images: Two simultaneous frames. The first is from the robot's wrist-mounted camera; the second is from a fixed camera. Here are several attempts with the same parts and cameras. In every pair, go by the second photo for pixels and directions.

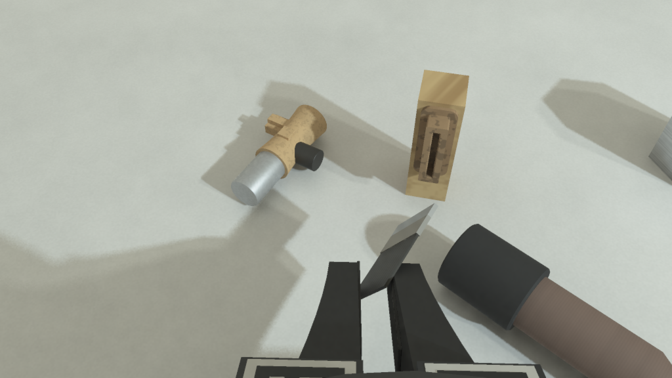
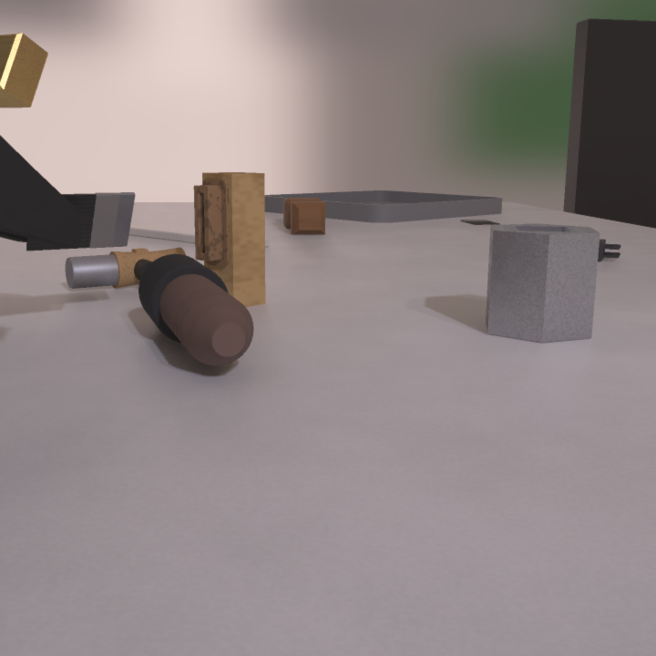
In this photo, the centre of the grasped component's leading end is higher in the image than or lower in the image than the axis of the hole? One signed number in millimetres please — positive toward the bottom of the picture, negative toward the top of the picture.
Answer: -2.5

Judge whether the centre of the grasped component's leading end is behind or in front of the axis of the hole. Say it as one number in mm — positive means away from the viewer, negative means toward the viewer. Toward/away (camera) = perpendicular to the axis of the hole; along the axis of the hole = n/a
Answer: 1.0

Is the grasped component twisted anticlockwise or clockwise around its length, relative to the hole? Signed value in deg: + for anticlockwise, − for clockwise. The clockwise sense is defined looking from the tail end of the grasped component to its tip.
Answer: -30

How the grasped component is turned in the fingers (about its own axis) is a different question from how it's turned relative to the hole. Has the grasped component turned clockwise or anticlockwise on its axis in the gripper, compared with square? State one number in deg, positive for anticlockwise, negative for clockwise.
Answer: -30

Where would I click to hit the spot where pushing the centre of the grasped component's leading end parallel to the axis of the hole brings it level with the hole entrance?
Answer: (198, 214)

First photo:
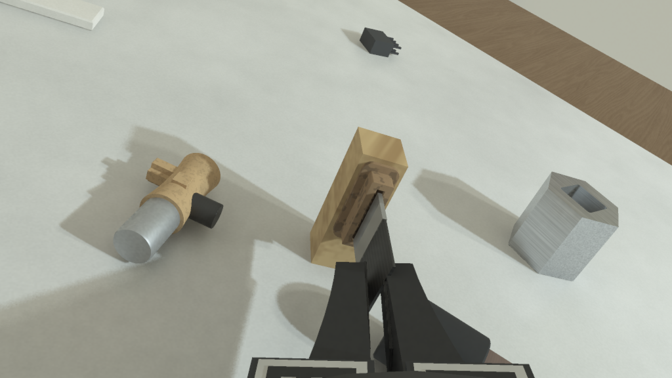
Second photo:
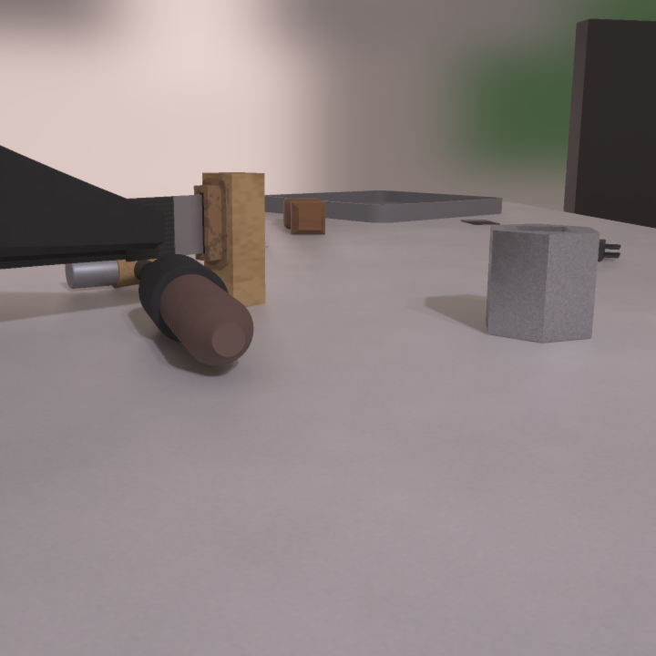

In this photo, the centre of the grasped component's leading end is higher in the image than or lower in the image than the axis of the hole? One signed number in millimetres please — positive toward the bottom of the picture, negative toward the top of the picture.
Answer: 0.2

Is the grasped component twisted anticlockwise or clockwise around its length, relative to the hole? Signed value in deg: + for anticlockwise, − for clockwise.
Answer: 0

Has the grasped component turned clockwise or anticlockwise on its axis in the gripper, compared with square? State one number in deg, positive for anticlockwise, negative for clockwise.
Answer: -21

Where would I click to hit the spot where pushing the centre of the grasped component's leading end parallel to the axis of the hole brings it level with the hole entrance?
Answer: (201, 224)

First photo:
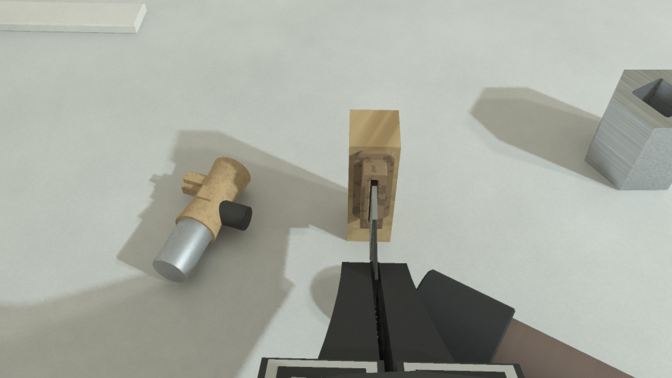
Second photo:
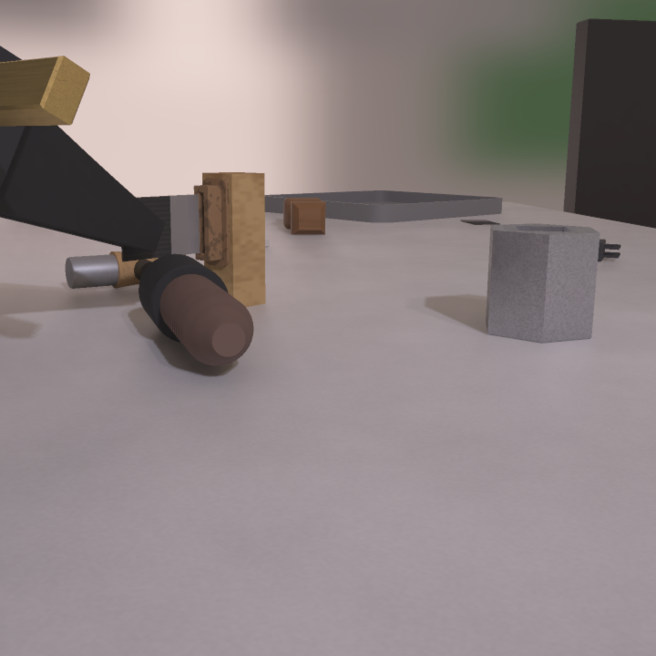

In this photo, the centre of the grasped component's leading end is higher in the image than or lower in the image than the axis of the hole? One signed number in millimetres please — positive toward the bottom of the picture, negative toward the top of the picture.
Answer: 0.0

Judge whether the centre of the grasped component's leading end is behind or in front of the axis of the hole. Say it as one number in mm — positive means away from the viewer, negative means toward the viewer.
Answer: 0.0

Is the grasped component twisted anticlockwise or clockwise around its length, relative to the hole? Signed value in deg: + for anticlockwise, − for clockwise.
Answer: 0

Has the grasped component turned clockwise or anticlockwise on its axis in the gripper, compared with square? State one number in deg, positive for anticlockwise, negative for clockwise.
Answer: 0

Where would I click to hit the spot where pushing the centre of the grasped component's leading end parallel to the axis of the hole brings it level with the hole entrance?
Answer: (201, 223)
